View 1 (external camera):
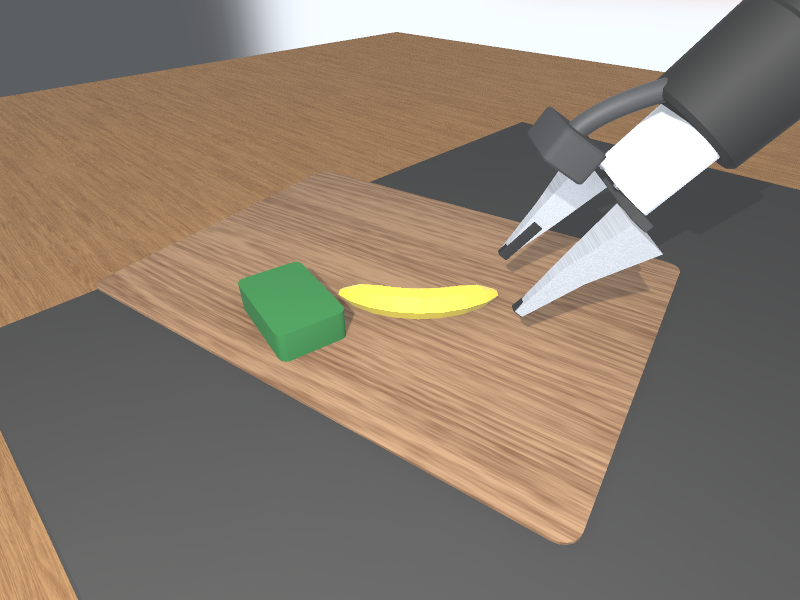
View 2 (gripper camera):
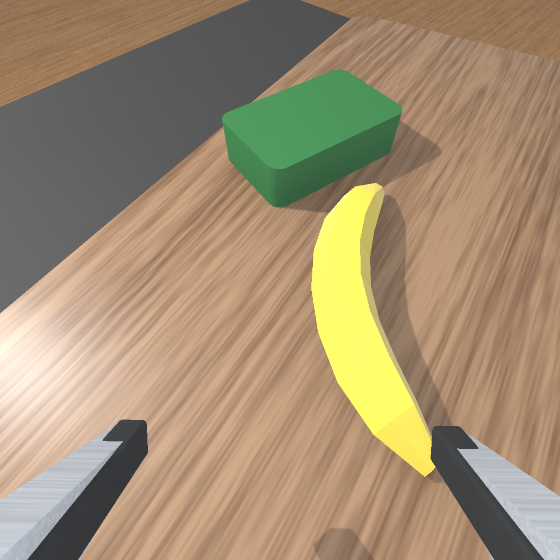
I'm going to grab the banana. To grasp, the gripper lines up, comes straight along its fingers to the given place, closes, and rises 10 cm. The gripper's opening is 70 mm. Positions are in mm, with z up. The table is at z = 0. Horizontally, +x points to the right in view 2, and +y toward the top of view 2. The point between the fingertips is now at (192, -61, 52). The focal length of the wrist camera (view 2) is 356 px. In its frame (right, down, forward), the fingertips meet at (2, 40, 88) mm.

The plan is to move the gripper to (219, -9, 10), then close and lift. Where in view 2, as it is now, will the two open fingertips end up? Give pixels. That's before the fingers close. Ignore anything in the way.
(267, 323) and (432, 325)

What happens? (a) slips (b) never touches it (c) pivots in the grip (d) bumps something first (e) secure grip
e

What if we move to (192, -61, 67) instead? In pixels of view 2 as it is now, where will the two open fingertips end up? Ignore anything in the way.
(126, 425) and (453, 431)

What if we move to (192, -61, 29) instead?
(173, 450) and (404, 455)
